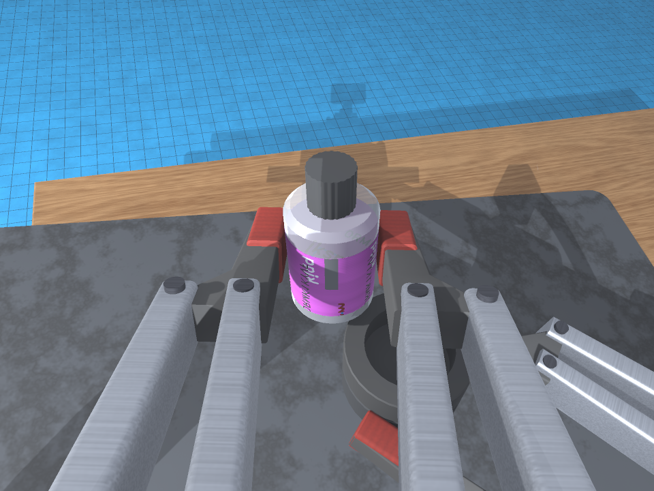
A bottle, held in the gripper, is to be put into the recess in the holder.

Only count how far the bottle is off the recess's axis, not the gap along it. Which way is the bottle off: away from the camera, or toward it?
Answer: away

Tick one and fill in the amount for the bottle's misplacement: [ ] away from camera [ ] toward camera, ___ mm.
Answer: Away from camera, 13.1 mm

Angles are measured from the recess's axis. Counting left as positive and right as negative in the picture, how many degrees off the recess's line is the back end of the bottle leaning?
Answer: 1.5°

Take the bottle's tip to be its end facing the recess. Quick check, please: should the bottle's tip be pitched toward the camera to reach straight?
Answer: No

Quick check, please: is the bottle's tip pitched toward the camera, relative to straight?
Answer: Yes

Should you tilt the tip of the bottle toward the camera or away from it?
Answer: away

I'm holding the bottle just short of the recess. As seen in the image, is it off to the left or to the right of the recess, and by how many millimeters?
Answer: To the left, 25.8 mm
